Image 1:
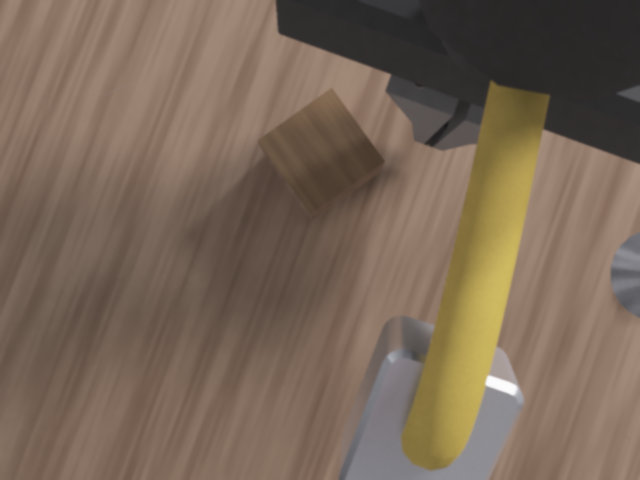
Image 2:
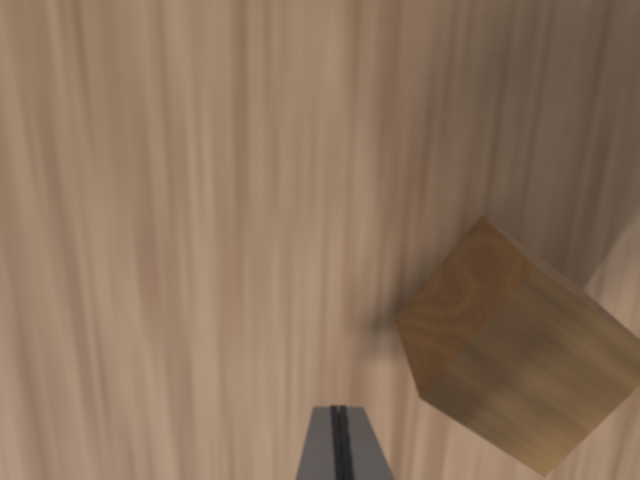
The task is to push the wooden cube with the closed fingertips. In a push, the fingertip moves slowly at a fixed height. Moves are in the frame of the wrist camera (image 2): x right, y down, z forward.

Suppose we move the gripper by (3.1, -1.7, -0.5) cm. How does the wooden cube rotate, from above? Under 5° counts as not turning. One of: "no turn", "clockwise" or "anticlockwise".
no turn

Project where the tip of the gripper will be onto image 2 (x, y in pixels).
(454, 359)

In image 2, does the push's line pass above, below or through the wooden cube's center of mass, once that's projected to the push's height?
Through it

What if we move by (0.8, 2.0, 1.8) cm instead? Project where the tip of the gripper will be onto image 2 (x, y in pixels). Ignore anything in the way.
(363, 465)

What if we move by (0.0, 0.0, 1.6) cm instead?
(336, 401)
